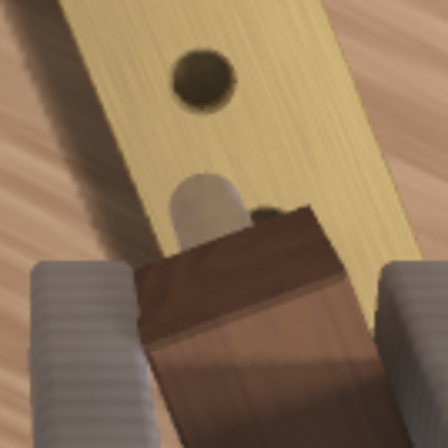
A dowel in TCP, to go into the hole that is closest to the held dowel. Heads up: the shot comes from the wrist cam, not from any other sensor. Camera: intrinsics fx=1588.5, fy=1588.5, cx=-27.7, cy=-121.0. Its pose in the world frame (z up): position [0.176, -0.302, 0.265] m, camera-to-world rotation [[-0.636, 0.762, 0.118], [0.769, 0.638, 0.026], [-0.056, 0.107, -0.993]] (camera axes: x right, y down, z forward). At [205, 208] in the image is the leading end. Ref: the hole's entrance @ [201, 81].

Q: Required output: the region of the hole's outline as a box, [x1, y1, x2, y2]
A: [172, 52, 232, 110]

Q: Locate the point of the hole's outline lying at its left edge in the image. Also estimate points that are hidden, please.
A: [172, 81]

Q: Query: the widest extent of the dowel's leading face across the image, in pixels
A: 74 px

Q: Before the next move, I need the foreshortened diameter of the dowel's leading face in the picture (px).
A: 69 px

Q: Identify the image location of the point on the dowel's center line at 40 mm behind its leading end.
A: [277, 393]

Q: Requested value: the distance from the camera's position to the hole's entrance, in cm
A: 21.0 cm

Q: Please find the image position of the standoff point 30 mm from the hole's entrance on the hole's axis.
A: [225, 144]

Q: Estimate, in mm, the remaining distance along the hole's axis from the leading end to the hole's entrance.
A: Hard to tell from nearly end-on: probably 40 to 62 mm. A look from the side would settle it.

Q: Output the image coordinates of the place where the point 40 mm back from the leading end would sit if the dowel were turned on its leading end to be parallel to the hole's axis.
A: [252, 369]

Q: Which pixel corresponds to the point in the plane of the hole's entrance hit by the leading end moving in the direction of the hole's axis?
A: [175, 101]

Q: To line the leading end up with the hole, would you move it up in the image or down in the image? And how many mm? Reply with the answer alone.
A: up, 3 mm

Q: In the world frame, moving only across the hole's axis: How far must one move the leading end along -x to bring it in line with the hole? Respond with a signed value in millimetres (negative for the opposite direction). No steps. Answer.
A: 4

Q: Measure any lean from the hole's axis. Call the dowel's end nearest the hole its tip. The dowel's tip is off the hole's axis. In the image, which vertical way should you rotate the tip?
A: Down

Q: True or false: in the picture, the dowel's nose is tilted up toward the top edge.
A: True

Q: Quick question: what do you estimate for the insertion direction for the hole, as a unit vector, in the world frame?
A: [0.00, 0.00, -1.00]

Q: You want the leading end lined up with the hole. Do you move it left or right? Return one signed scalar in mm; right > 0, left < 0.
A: 3

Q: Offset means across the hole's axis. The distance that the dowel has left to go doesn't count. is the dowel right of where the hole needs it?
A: no

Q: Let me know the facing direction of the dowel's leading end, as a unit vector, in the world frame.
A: [-0.01, -0.07, -1.00]

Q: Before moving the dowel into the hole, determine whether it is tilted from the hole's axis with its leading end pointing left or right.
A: left

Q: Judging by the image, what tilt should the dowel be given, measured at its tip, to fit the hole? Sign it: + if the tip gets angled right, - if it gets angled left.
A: 2.8°
